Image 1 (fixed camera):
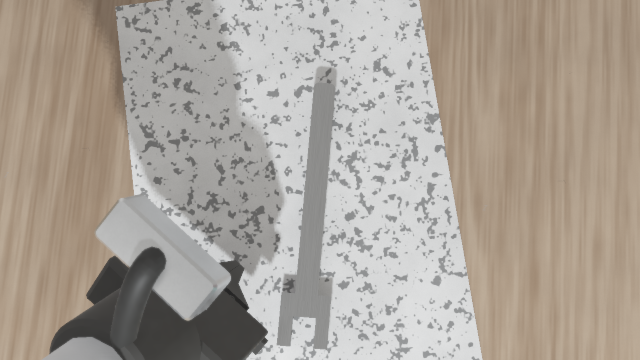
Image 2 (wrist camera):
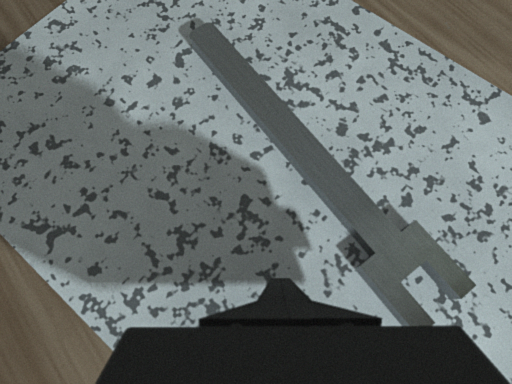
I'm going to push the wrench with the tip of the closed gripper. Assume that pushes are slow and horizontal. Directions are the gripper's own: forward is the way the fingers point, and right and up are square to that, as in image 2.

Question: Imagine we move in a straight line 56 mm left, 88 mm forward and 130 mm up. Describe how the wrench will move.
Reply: It slides along with almost no turn.
